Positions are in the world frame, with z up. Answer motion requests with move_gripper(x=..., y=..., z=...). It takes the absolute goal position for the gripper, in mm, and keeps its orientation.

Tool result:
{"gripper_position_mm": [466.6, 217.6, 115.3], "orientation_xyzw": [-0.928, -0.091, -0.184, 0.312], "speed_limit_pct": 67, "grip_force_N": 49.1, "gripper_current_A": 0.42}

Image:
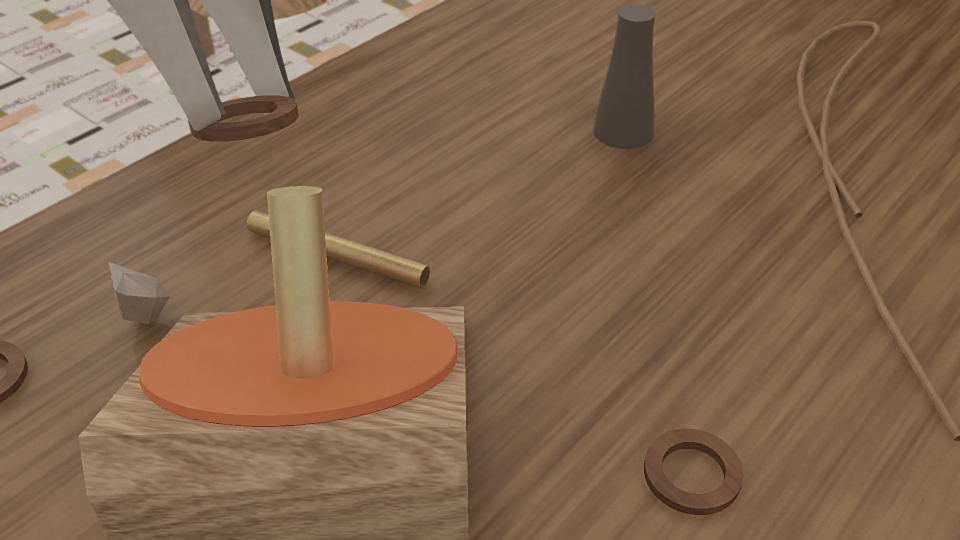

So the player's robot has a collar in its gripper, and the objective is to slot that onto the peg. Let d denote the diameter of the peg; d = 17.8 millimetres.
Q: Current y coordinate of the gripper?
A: 217.6 mm
